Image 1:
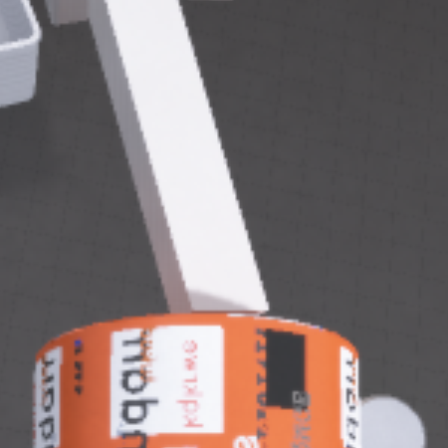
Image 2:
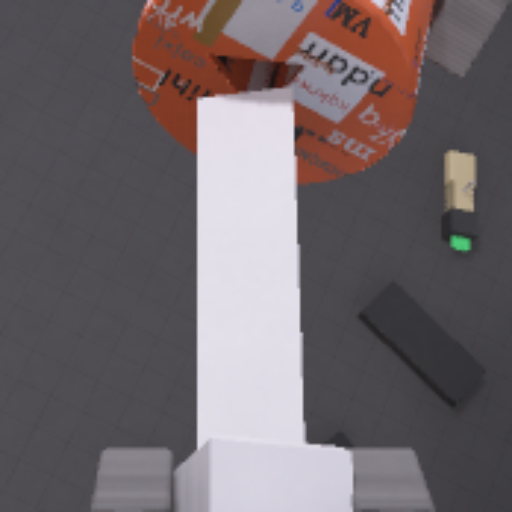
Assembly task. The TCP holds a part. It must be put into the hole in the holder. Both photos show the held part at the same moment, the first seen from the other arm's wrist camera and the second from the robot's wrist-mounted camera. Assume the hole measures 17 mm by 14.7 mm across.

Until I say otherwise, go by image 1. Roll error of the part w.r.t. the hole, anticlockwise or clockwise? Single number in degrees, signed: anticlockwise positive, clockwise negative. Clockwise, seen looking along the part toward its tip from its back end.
6

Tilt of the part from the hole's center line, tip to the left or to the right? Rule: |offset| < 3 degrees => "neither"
right

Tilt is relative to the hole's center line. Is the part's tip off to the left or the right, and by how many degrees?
The right, 15°
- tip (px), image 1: [213, 322]
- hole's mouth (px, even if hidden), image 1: [212, 361]
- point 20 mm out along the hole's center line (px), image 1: [211, 241]
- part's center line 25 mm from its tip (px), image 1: [173, 180]
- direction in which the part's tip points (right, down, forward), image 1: [0.25, 0.95, -0.17]
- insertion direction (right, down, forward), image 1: [0.00, 0.99, -0.16]
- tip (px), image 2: [249, 109]
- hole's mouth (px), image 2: [257, 82]
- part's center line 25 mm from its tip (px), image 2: [251, 238]
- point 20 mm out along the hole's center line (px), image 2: [233, 170]
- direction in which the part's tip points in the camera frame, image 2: [0.00, -0.95, 0.31]
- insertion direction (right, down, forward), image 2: [0.22, -0.88, 0.42]
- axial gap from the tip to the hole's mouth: 6.5 mm
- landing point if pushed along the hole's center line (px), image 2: [256, 81]
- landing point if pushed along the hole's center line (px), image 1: [214, 361]

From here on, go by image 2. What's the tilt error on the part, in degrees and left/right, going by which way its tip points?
14° left
